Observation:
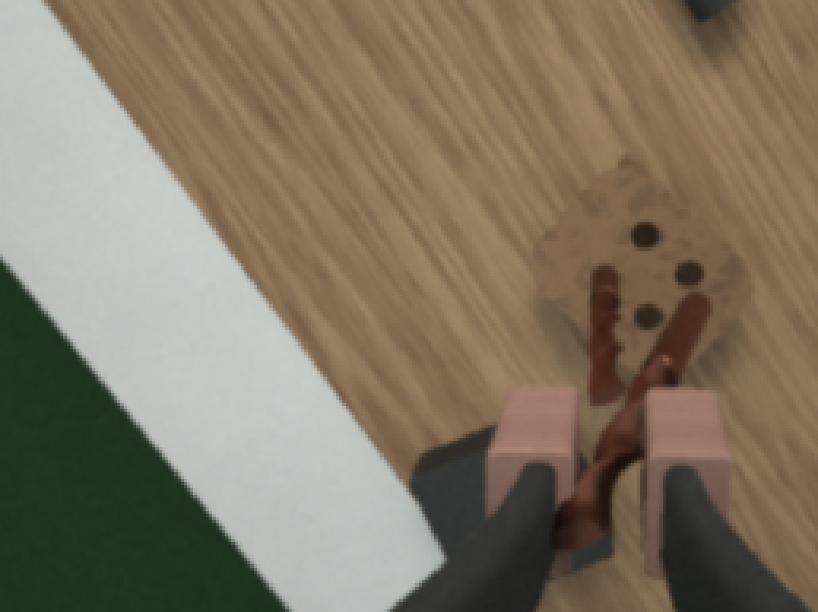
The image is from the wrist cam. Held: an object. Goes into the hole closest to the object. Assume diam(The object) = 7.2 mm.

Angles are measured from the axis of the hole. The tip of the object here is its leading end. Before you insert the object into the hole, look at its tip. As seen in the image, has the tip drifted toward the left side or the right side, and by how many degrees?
The right side, 15 degrees
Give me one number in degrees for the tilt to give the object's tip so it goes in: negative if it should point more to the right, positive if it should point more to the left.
+15°
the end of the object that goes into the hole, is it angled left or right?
right
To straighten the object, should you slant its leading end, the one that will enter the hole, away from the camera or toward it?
toward
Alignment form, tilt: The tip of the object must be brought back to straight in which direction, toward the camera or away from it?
The tip must be brought back 6° toward the camera.
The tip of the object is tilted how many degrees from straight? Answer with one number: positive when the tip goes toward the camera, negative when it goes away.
-6°
